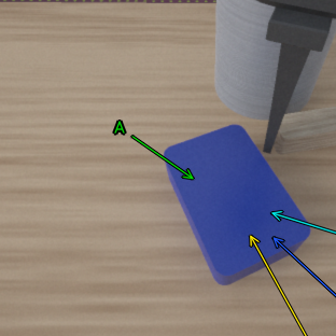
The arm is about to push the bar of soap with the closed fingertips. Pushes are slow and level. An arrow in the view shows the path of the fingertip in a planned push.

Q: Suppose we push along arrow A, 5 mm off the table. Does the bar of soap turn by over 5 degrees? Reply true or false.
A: false

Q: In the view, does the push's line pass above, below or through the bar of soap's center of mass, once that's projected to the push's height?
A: Through it

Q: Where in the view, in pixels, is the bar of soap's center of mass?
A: (230, 198)

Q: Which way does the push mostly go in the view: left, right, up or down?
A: right

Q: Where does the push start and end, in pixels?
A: From (132, 136) to (192, 178)
